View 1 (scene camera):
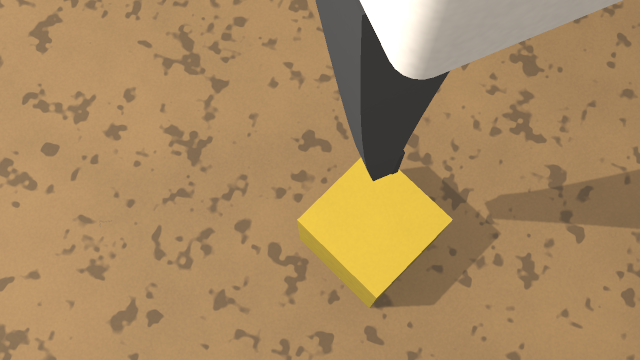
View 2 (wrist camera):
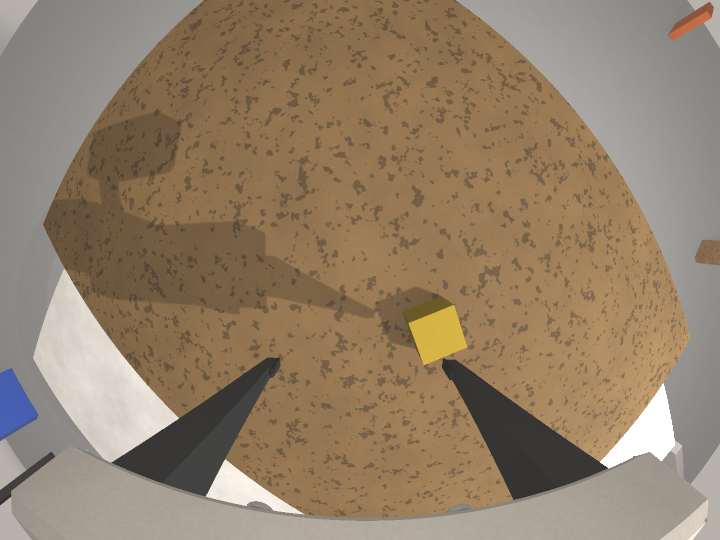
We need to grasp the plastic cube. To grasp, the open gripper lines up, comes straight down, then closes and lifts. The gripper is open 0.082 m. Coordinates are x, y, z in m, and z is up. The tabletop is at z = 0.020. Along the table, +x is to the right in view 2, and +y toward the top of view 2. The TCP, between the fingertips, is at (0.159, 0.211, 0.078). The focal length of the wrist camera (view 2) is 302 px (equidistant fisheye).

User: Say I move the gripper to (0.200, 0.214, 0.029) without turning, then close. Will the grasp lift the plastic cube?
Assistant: Yes
